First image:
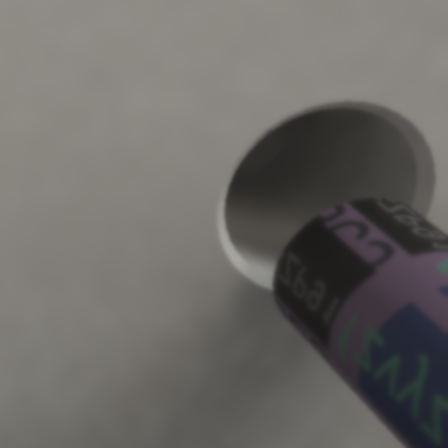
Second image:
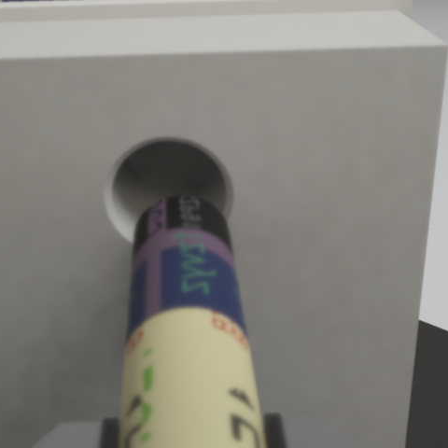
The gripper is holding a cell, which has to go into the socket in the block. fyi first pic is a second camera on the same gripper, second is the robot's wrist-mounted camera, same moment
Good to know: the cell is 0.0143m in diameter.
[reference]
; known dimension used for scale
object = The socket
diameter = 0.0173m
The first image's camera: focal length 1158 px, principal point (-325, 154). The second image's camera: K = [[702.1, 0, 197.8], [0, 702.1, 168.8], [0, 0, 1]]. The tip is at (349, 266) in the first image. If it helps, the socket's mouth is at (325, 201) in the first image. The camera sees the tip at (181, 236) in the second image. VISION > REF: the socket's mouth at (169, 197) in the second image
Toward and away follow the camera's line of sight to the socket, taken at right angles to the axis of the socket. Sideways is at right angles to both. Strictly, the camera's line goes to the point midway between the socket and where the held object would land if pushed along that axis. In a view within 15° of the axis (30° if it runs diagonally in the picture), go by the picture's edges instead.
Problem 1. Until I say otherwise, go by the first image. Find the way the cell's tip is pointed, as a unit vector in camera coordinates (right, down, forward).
[-0.05, -0.43, 0.90]
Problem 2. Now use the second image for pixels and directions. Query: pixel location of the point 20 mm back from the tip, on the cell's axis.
(185, 321)
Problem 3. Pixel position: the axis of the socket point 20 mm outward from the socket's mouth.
(163, 266)
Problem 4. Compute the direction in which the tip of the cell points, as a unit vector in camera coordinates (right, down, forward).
[-0.05, -0.43, 0.90]
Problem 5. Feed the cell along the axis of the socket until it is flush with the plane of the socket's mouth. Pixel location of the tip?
(182, 228)
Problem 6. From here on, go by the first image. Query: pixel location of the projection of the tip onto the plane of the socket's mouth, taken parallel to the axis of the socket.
(334, 252)
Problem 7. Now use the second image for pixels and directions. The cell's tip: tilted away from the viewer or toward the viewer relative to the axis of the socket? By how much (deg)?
3° toward
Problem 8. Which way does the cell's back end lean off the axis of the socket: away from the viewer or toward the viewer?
Away
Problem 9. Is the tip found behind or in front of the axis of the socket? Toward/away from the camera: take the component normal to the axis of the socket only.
Behind
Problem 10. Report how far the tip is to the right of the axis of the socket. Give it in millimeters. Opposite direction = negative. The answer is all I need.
2.2
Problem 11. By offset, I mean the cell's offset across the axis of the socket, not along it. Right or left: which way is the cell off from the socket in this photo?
It's off to the right.
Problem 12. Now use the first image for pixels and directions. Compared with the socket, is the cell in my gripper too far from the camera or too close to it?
It's too far from the camera.
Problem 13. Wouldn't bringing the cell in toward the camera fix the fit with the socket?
Yes
